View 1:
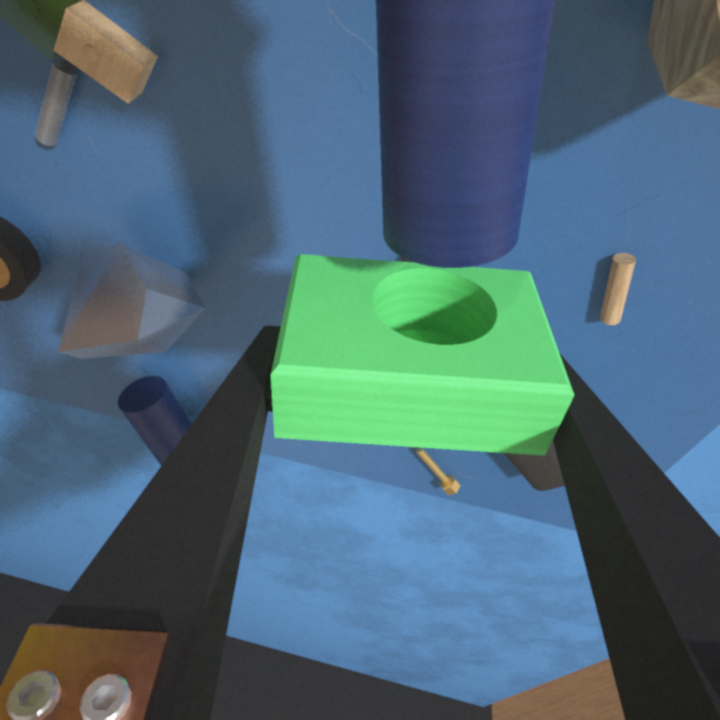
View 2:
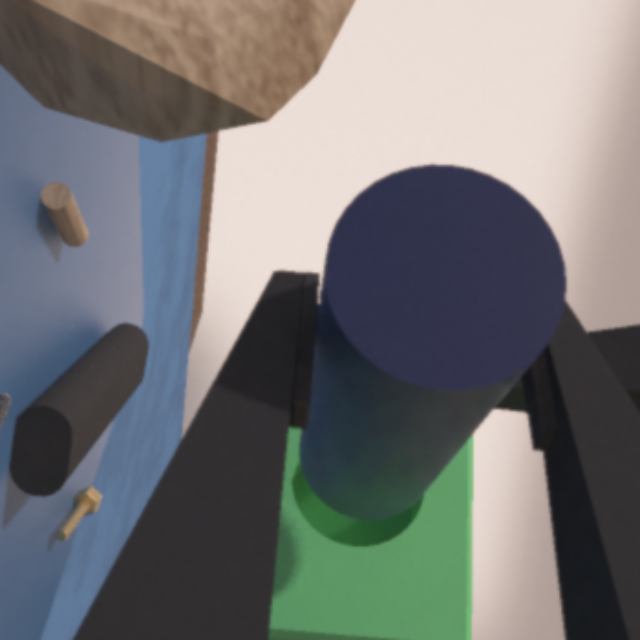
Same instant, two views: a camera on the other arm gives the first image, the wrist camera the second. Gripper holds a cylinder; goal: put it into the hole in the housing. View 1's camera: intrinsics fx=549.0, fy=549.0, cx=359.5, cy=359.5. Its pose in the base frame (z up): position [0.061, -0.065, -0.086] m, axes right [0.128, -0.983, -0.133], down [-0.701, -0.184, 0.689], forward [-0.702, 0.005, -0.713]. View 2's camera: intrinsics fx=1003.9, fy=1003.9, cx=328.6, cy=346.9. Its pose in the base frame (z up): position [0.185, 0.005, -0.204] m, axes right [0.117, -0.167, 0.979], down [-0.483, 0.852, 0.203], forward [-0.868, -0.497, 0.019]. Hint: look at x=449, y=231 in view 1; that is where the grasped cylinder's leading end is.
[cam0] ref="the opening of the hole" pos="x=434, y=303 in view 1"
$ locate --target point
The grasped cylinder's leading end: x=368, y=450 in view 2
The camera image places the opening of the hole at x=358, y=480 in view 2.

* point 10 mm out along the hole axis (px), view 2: x=363, y=465
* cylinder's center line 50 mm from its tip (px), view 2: x=400, y=378

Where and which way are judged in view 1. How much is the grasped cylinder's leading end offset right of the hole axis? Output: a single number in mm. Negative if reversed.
+0.2
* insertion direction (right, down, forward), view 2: [-0.08, 0.43, 0.90]
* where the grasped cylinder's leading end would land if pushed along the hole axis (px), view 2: x=358, y=480
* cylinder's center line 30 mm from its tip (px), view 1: x=459, y=75
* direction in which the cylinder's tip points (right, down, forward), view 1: [0.06, 0.74, 0.67]
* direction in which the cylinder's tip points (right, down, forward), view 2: [-0.06, 0.32, 0.95]

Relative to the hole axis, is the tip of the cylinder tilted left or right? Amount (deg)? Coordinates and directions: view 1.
right, 7°

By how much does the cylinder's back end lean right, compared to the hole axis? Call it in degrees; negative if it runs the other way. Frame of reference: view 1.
-7
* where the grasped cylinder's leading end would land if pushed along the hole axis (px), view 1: x=435, y=303
